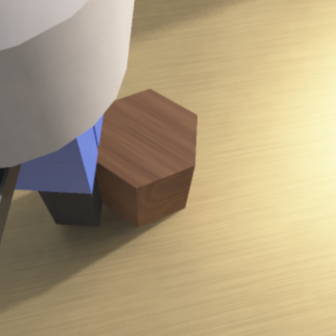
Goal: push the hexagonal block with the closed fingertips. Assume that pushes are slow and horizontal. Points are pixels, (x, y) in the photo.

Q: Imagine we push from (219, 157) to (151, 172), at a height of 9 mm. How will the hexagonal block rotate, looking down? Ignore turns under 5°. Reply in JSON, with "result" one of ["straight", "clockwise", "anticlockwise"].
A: {"result": "straight"}
